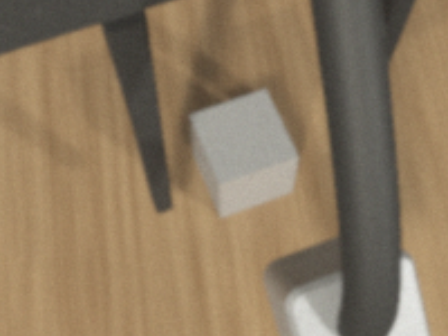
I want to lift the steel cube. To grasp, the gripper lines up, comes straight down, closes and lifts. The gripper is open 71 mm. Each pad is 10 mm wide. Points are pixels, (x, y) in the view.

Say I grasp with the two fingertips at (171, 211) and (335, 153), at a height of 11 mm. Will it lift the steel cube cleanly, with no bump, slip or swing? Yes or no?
Yes
